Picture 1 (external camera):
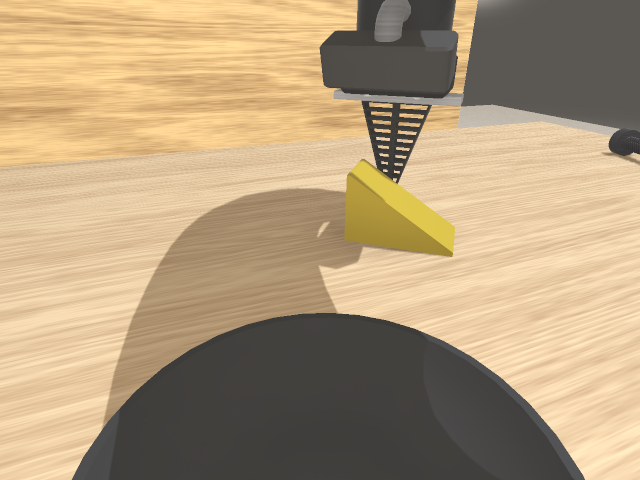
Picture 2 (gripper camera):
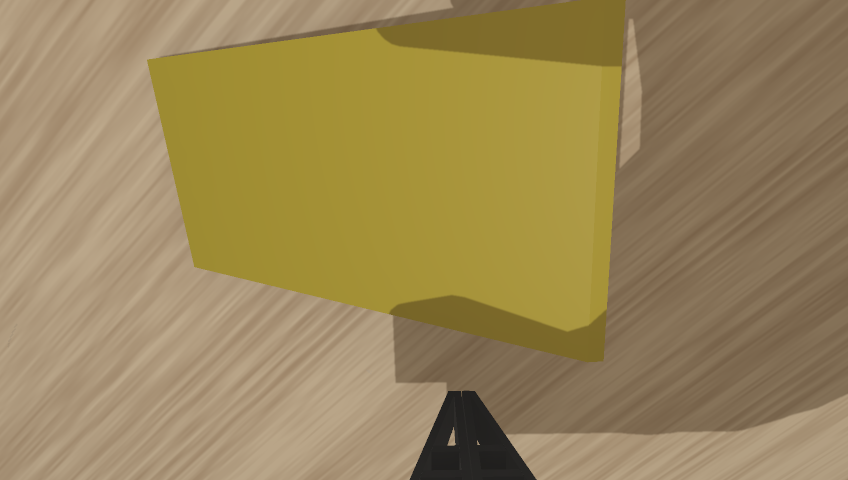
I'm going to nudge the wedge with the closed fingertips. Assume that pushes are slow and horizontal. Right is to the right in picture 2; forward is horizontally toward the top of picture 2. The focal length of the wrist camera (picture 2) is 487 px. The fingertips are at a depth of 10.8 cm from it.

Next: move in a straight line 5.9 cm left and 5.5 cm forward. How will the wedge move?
It slides, and turns clockwise by about 30° (seen from above).

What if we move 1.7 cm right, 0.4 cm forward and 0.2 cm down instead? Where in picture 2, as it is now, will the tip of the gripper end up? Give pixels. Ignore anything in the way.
(538, 385)

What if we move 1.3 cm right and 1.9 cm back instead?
(513, 474)
